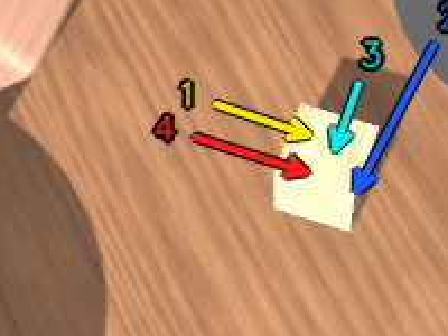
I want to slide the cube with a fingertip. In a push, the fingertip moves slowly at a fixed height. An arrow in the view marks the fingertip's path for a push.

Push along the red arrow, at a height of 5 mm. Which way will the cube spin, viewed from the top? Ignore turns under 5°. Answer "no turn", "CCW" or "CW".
no turn
